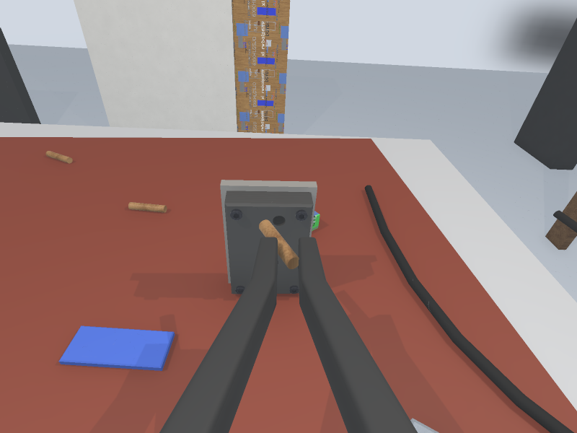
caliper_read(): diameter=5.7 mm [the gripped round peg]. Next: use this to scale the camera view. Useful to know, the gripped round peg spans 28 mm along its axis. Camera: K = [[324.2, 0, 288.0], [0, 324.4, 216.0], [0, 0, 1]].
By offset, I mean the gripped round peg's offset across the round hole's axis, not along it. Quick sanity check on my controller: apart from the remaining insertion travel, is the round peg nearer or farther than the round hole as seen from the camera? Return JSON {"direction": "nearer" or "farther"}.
{"direction": "nearer"}
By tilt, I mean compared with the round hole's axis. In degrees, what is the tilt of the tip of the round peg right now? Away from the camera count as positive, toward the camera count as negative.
+4.0°
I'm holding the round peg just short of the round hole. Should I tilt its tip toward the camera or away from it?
Toward the camera.
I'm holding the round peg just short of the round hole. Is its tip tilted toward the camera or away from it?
Away from the camera.
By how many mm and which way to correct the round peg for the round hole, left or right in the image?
7 mm right
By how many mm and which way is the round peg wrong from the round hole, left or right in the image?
7 mm left
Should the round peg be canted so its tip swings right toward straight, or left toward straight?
Right
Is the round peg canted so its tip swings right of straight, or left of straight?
Left
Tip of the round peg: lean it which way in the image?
Right
